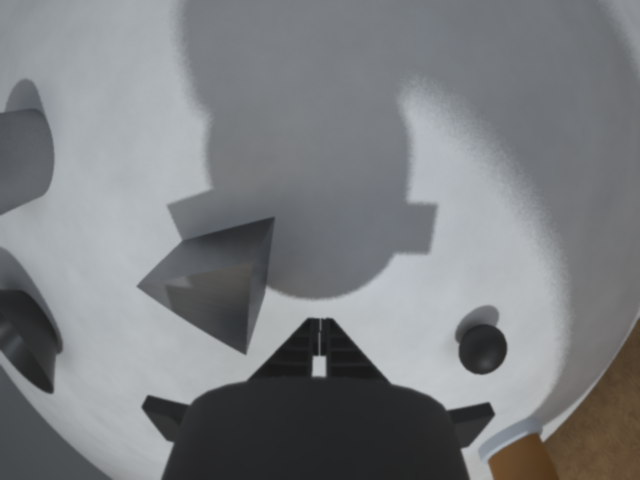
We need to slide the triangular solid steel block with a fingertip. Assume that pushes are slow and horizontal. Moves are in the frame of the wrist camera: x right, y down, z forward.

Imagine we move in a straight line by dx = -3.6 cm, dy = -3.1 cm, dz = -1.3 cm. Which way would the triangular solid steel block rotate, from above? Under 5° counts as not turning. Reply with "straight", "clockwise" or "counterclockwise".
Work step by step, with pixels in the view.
The push goes from [320, 324] to [226, 255].
In the view, it goes mostly left.
The center of mass is at [225, 275]. Projected to the push's height, it's at [221, 280].
The push's line passes above the center of mass.
Pushing left, above the center of mass, turns it counterclockwise.
Answer: counterclockwise

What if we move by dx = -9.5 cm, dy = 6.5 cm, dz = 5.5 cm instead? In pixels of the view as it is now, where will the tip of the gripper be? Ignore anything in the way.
[190, 378]

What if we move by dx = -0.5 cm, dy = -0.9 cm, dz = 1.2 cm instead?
[310, 298]

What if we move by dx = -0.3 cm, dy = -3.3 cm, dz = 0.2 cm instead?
[313, 248]
